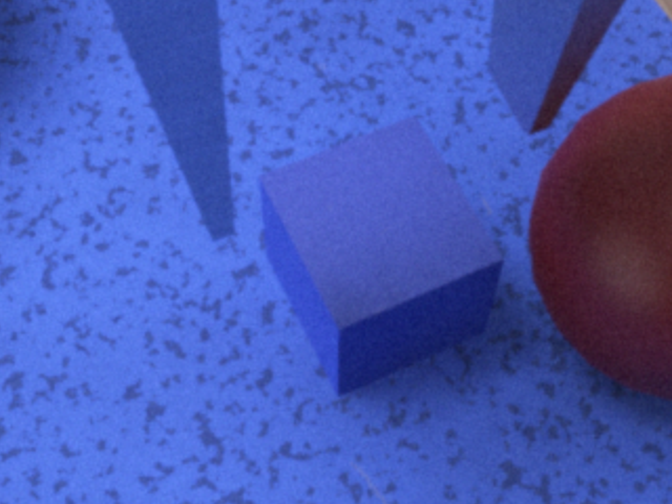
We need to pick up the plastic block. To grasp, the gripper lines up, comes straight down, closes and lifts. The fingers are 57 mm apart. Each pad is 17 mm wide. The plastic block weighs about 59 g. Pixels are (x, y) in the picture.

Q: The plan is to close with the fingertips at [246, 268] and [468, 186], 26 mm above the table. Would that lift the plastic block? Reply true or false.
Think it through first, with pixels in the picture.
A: Way in: clear.
The fingers overlap it by 12 mm from their tips.
Width at the pads: 40 mm
Once gripped, the pads press on it head-on.
Weight: about 59 g
Center of mass: [376, 257], 6 mm horizontally from the middle of where it's gripped
The pads can hold that.
Answer: true
